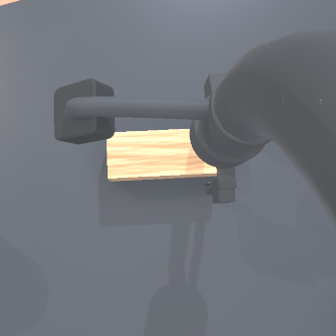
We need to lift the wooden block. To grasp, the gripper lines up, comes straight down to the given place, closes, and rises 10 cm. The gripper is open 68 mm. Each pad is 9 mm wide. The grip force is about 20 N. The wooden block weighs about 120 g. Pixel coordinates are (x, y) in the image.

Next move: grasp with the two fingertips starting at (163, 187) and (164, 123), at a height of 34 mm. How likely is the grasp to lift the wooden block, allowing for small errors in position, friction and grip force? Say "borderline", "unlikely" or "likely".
borderline
